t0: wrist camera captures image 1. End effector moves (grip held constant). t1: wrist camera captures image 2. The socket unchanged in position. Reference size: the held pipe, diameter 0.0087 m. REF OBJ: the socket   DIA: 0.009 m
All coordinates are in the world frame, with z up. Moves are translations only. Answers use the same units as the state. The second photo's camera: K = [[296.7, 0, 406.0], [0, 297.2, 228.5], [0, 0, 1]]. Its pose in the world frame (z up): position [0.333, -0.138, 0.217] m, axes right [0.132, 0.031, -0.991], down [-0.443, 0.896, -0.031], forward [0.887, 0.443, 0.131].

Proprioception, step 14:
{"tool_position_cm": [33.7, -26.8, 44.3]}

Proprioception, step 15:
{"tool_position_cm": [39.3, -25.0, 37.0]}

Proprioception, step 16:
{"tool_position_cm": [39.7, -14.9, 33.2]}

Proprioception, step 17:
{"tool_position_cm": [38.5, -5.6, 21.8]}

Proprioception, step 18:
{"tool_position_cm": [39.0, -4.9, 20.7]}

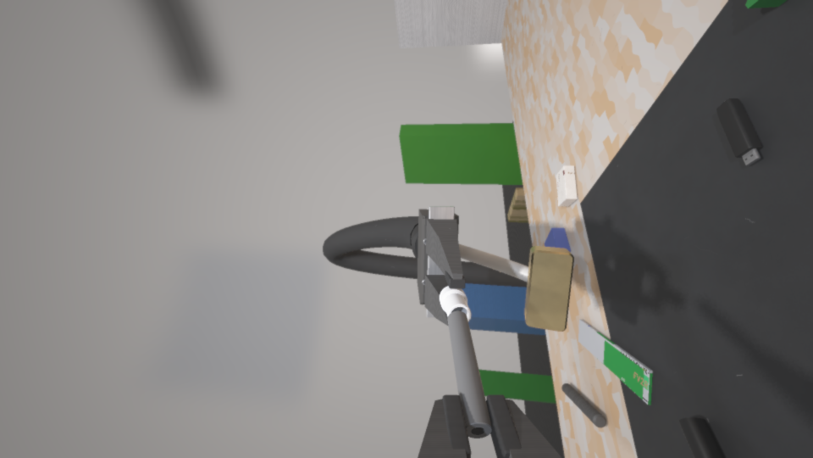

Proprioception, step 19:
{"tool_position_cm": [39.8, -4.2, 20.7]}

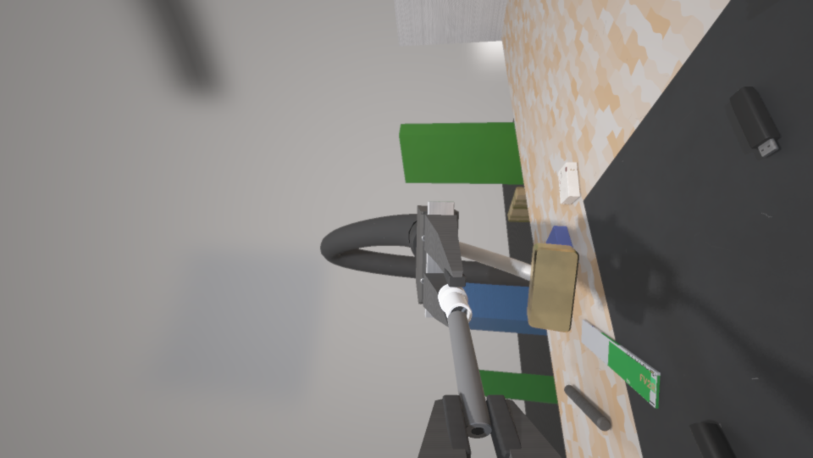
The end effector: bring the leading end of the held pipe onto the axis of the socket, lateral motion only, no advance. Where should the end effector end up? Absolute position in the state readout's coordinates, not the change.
[39.8, -4.1, 20.5]
